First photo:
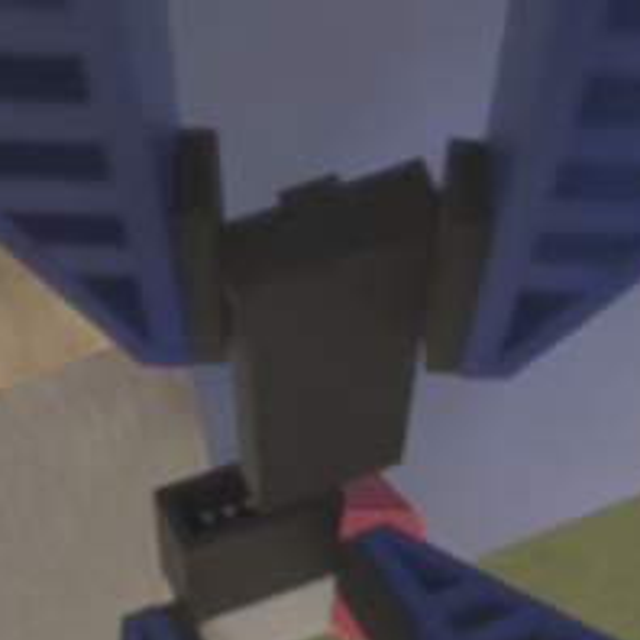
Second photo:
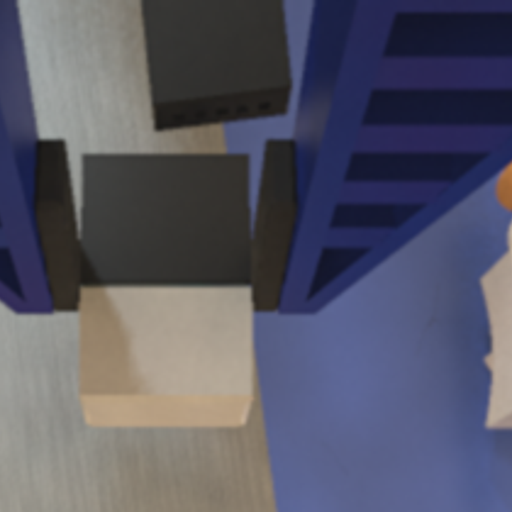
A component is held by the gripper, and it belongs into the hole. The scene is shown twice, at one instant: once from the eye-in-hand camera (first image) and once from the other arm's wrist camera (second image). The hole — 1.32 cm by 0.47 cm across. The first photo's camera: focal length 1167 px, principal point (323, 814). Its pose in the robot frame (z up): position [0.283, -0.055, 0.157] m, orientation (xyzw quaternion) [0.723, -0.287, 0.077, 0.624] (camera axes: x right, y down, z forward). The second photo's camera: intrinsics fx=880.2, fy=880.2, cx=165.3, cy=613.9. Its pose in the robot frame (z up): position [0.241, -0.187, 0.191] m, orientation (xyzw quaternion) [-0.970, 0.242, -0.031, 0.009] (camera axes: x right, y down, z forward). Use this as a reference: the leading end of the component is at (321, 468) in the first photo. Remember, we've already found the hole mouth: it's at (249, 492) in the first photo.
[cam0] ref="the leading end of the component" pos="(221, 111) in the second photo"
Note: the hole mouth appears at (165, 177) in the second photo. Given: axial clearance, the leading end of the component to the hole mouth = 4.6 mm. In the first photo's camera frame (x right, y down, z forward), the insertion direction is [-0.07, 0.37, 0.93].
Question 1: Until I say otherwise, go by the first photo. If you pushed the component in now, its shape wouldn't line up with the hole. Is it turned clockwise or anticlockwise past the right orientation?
It's turned clockwise past it.
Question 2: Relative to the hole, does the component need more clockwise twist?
No.
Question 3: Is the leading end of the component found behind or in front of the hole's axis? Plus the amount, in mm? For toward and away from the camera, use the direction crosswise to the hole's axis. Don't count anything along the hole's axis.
0.4 mm in front
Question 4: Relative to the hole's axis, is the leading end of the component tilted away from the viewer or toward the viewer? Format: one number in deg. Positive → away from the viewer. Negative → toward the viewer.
+8.8
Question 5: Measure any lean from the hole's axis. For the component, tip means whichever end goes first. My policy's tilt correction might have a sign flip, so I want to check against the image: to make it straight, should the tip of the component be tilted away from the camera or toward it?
The tip should be tilted toward the camera.
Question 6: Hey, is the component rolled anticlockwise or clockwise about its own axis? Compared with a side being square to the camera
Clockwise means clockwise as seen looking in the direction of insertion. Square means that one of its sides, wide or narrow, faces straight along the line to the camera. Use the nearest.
anticlockwise
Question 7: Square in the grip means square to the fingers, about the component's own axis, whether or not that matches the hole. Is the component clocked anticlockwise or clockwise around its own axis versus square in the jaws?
anticlockwise
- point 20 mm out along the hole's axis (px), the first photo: (251, 321)
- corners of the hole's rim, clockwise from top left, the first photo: (170, 496), (305, 449), (327, 489), (191, 537)
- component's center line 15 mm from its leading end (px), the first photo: (325, 362)
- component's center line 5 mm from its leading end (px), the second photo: (216, 59)
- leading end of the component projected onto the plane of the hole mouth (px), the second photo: (222, 156)
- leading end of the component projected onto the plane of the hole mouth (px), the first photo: (318, 501)
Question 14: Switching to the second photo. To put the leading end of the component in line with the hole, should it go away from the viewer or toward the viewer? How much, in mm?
3.0 mm away
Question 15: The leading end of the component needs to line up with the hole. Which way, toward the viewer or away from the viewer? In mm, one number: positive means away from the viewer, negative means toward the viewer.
+3.0
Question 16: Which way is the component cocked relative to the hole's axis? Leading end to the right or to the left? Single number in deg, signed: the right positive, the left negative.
+5.9
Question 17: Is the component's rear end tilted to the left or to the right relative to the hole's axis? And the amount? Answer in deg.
5.9° left
